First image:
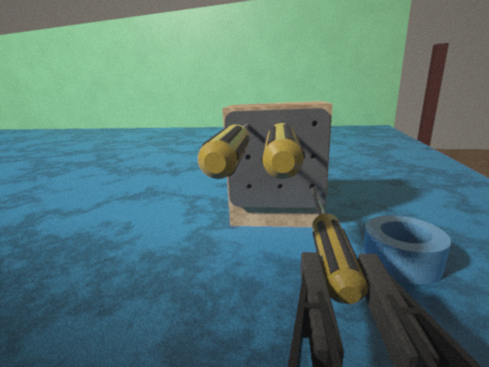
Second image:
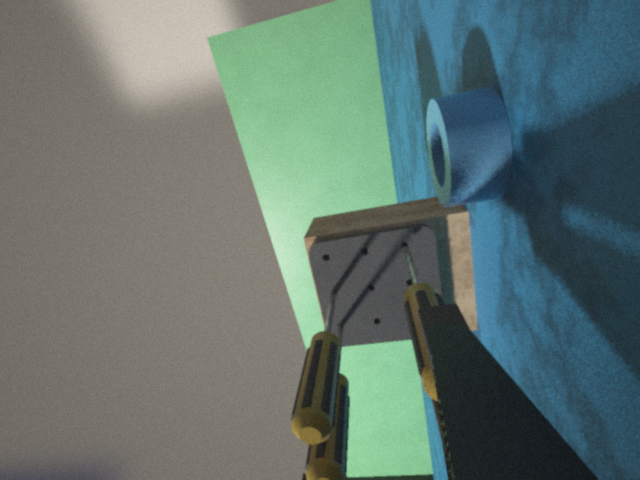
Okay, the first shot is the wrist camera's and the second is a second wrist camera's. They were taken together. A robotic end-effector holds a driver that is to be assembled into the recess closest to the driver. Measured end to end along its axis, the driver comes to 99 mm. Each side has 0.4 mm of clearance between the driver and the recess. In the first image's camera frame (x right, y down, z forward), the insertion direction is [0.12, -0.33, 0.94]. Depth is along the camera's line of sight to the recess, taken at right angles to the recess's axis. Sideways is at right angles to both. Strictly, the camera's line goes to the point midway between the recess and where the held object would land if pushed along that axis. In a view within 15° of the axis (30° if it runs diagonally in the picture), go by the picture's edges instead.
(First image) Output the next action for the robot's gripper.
It's lined up and straight, so slide it straight in.
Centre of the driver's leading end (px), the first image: (313, 188)
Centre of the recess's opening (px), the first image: (312, 186)
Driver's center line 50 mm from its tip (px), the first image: (325, 223)
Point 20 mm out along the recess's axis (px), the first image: (316, 197)
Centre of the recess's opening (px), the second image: (405, 245)
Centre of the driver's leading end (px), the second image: (405, 248)
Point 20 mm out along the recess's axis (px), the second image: (409, 260)
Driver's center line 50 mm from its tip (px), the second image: (420, 295)
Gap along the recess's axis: 0.0046 m
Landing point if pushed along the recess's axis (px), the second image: (404, 245)
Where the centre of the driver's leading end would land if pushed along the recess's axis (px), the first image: (312, 186)
